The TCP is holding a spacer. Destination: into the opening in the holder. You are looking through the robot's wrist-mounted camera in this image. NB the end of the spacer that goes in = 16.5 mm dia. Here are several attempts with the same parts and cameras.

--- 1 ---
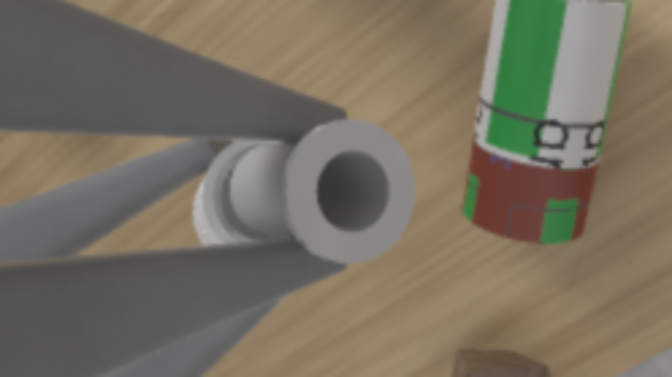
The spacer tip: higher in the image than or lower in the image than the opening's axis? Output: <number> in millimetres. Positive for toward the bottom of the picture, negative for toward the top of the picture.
-0.3

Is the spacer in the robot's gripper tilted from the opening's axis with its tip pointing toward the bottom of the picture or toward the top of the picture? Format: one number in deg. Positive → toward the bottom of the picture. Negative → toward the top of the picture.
-9

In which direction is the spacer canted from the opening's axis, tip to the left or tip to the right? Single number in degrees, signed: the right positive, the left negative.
-14

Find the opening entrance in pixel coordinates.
(267, 196)

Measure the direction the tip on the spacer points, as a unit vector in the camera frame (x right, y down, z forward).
[-0.58, 0.02, 0.82]

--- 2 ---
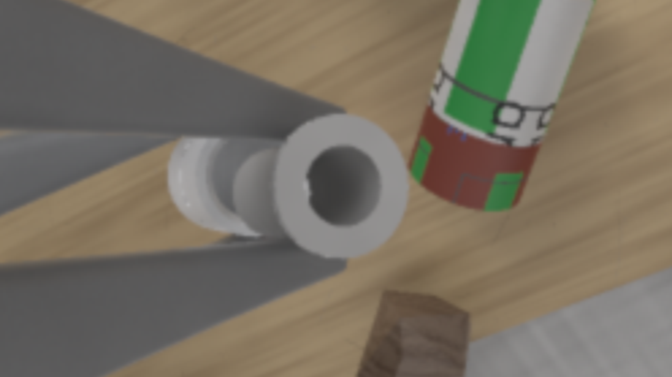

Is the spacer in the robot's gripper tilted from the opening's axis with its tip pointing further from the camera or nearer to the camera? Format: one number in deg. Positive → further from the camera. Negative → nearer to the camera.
0

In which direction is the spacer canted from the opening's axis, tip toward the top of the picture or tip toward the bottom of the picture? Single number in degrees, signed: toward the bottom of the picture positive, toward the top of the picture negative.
+3

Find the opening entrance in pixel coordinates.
(257, 175)

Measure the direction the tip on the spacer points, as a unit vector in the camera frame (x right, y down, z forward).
[-0.51, 0.08, 0.85]

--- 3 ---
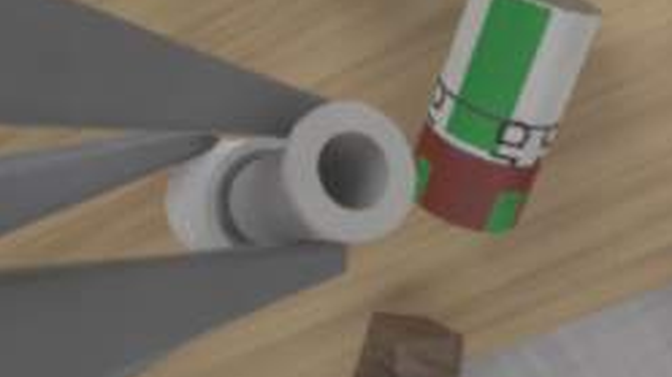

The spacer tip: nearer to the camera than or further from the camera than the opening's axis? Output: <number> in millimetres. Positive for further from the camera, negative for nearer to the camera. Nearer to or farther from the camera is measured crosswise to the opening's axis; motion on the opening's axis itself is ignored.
+0.2

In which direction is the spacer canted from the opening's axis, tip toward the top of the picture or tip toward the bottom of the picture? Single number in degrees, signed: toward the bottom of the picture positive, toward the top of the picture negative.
+11

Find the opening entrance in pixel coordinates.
(268, 202)

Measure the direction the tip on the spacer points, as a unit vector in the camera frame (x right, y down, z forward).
[-0.58, 0.21, 0.79]

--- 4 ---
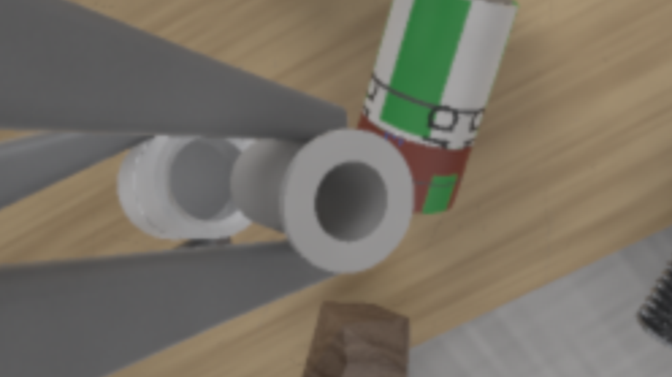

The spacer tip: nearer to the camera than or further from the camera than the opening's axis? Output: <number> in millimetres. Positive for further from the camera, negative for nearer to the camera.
+2.5

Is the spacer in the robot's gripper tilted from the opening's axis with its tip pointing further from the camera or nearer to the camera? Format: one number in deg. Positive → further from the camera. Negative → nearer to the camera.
+5

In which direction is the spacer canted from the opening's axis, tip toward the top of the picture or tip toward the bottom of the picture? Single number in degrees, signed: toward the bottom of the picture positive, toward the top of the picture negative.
-8

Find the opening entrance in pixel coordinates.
(214, 178)

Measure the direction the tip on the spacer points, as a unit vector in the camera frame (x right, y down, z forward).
[-0.56, -0.07, 0.82]

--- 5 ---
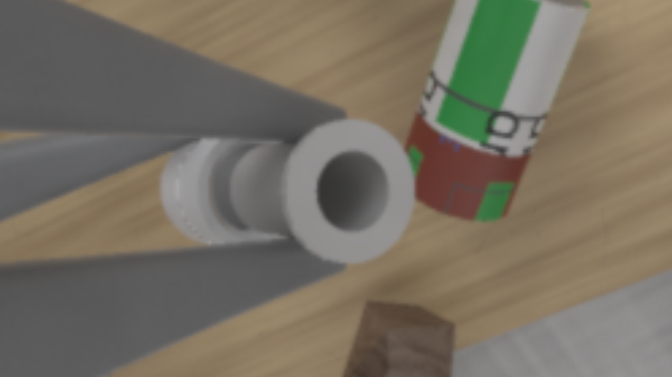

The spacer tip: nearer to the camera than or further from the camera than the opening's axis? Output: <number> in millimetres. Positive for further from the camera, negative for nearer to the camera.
0.0

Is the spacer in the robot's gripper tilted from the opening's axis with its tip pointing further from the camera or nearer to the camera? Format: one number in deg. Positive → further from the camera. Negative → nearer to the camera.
0

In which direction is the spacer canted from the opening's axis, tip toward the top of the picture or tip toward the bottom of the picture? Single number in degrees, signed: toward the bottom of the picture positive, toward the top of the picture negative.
0

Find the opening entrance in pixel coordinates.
(260, 188)

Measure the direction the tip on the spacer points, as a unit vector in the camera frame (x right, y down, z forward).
[-0.58, 0.02, 0.82]
